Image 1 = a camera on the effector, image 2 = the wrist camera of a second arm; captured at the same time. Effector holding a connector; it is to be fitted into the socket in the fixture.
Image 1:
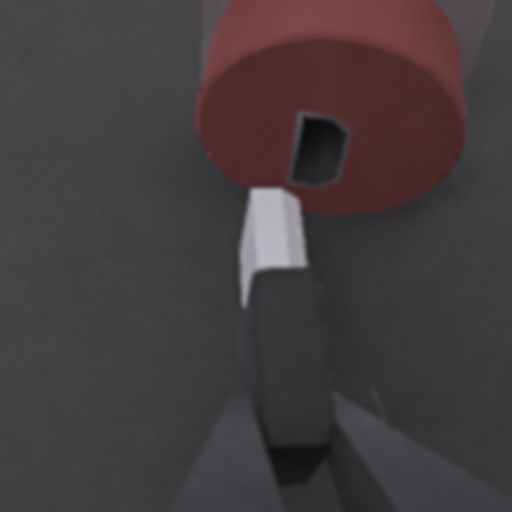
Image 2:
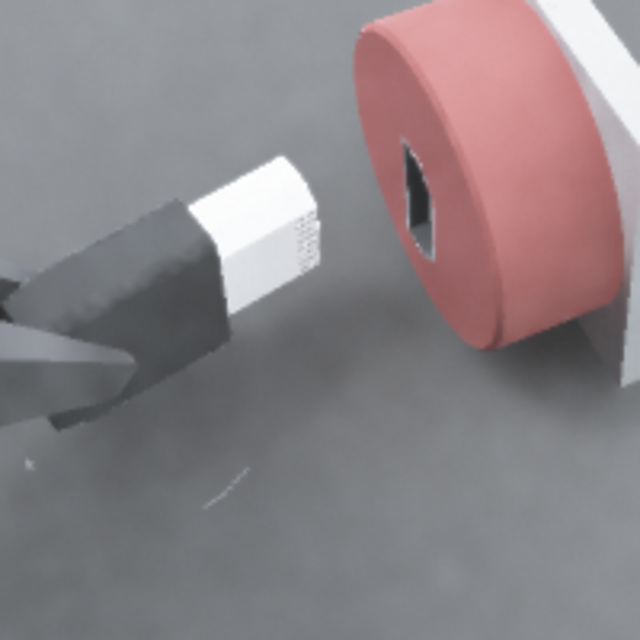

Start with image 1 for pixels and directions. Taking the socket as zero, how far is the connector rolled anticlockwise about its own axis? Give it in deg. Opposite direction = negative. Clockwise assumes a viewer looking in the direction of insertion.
-2
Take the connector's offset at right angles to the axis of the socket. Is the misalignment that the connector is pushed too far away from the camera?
Yes
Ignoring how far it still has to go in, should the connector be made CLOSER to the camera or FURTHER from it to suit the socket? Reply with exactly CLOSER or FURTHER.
CLOSER
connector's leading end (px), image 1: [269, 221]
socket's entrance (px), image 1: [319, 153]
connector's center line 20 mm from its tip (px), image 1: [277, 315]
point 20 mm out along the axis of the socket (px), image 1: [310, 237]
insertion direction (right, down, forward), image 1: [0.19, -0.73, 0.66]
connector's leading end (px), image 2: [303, 216]
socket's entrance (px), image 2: [419, 206]
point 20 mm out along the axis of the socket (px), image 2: [300, 251]
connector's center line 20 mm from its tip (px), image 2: [193, 277]
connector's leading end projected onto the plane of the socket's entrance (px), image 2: [398, 181]
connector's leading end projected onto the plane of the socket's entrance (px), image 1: [279, 154]
